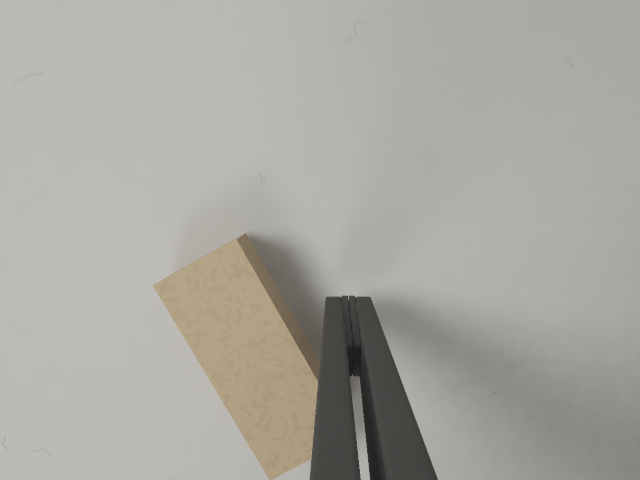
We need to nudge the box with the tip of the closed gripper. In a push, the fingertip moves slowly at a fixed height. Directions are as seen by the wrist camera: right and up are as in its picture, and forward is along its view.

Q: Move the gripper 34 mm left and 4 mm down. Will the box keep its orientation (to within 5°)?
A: No

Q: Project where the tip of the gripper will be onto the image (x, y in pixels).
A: (249, 320)

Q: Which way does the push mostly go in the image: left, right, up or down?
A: left

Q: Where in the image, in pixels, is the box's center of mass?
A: (257, 352)
